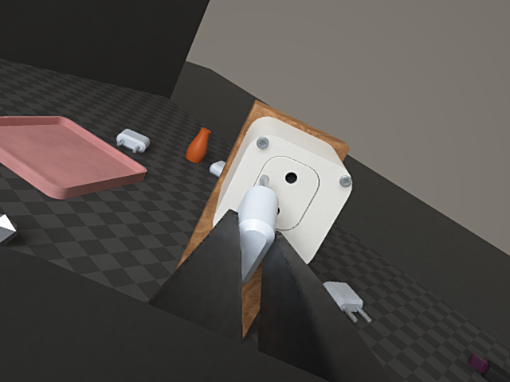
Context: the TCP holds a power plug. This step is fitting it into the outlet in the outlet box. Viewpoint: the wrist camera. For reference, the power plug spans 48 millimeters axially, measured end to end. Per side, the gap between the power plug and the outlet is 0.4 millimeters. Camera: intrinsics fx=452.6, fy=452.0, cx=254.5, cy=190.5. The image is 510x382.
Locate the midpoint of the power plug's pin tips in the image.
(256, 194)

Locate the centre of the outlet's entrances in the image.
(282, 194)

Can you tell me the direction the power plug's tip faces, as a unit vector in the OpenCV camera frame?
[0.11, -0.51, 0.85]

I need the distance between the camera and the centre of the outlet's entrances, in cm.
22.1 cm

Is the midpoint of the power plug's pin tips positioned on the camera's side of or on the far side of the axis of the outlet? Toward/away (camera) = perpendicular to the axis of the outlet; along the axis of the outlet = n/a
camera's side

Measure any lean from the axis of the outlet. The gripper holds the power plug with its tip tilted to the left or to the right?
The tip is tilted to the right.

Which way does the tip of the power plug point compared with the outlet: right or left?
Right

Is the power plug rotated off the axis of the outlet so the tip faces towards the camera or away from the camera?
towards

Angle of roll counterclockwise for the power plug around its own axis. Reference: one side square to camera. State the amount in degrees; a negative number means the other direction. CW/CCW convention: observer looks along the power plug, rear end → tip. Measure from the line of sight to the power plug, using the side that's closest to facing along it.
-15

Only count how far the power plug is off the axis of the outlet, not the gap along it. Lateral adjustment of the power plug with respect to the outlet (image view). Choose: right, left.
Right

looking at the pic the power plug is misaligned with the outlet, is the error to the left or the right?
to the left

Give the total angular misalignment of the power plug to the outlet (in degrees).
12
